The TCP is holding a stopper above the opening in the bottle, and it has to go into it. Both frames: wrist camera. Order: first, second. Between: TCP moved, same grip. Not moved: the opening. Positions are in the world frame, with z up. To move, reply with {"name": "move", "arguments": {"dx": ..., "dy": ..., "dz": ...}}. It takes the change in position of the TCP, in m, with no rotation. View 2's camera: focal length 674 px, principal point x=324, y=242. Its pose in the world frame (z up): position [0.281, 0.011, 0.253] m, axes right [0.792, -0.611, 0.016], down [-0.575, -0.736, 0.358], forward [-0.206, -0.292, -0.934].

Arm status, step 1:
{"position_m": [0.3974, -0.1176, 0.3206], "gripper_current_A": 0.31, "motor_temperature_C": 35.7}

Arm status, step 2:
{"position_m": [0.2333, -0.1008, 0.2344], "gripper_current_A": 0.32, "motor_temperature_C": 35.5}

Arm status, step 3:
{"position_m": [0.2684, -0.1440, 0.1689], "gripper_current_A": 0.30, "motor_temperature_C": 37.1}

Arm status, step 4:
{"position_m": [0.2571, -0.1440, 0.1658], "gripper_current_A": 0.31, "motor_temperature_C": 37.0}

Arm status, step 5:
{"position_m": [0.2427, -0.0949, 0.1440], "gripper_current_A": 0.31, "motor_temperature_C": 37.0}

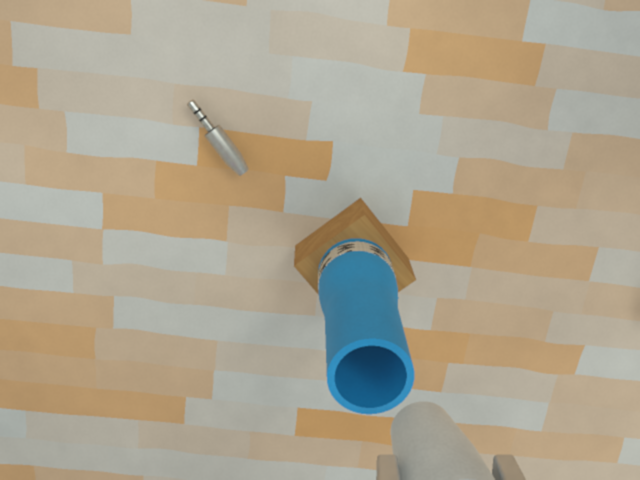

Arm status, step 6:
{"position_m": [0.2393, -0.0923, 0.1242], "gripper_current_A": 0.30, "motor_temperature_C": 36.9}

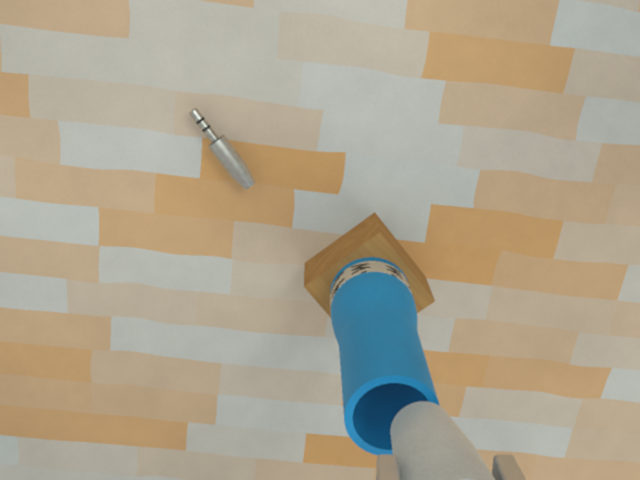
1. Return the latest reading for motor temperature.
36.9 C

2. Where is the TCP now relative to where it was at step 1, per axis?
[-0.1581, 0.0253, -0.1964]

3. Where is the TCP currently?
[0.2393, -0.0923, 0.1242]

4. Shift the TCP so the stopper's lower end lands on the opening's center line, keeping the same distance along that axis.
{"name": "move", "arguments": {"dx": -0.0047, "dy": 0.0060, "dz": 0.0000}}
